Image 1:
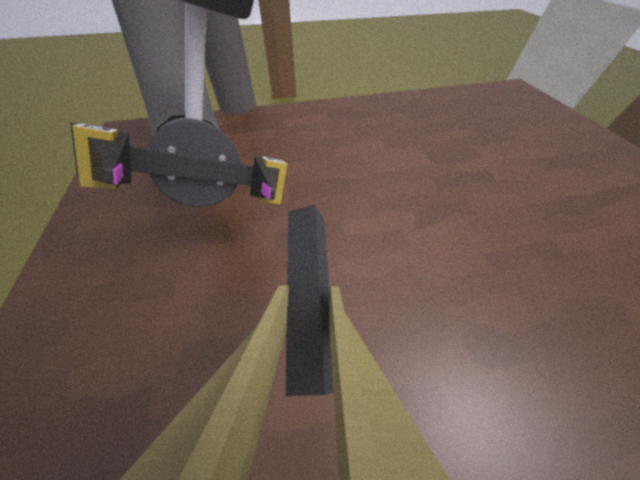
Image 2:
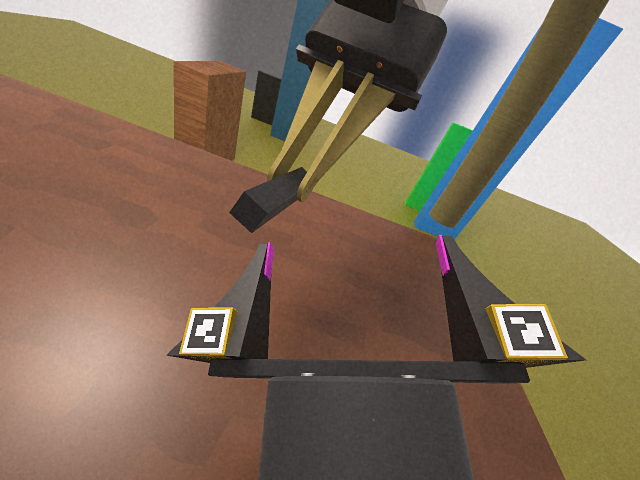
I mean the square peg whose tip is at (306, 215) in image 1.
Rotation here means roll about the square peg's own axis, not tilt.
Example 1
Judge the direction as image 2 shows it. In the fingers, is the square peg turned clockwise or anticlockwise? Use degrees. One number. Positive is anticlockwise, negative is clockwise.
-20
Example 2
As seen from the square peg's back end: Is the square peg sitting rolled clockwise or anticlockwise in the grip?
Anticlockwise
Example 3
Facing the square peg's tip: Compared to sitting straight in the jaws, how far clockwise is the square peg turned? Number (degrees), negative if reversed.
20
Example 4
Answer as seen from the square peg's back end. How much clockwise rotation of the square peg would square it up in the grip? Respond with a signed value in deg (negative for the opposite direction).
20
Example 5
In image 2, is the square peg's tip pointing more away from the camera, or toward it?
Toward
